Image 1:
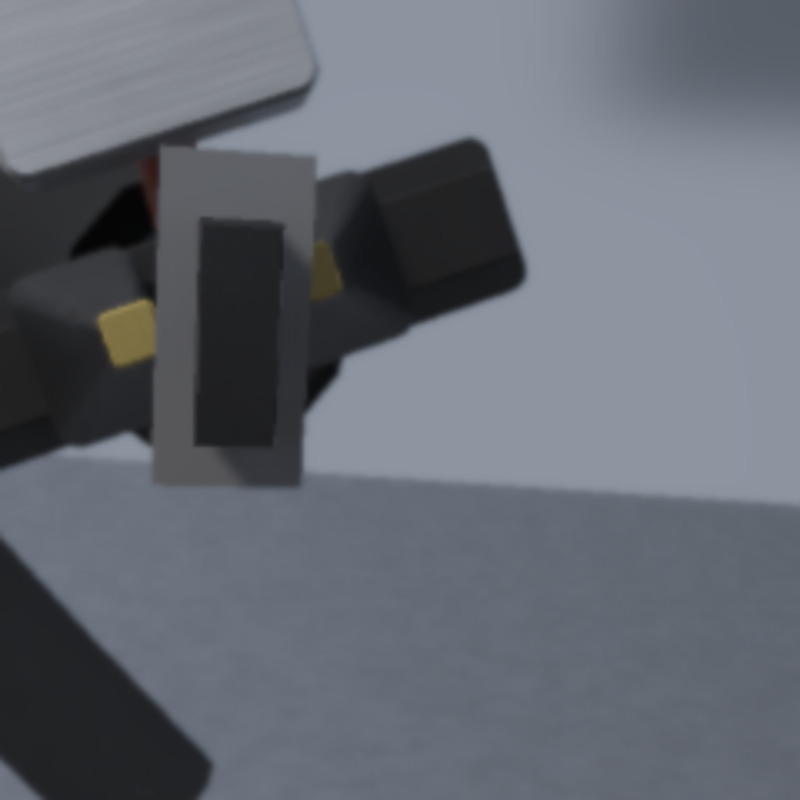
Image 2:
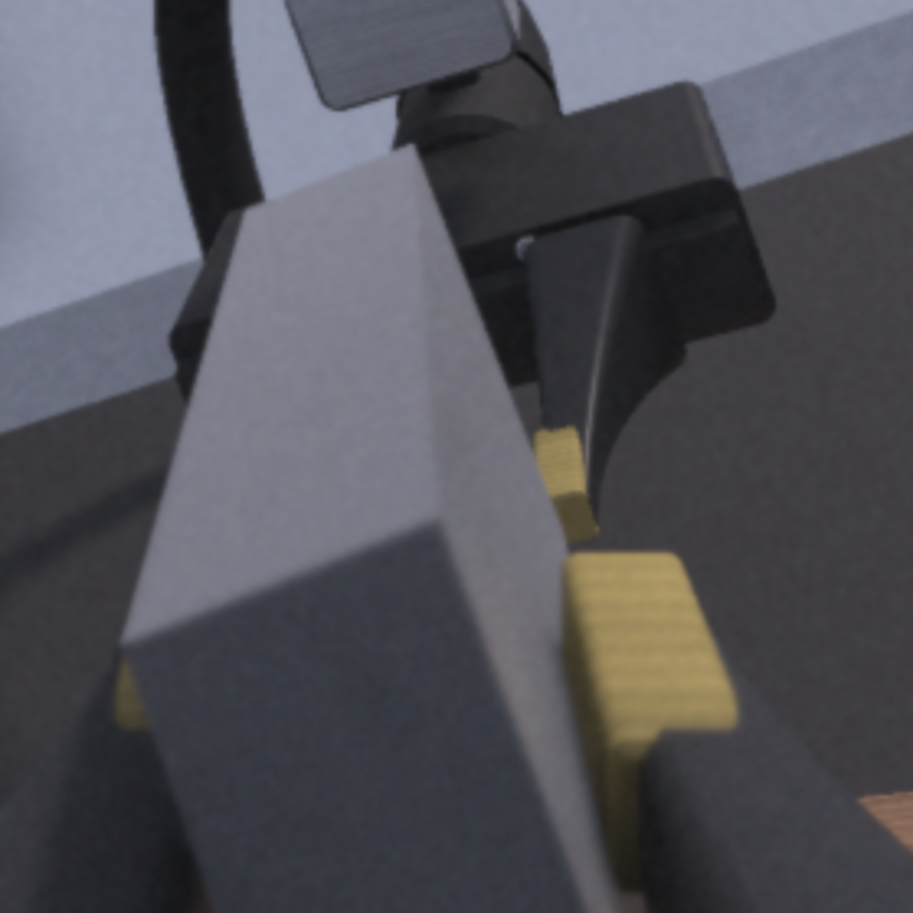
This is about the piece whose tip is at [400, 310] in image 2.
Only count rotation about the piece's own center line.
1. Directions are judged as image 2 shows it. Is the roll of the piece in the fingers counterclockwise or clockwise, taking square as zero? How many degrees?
Counterclockwise, 21 degrees
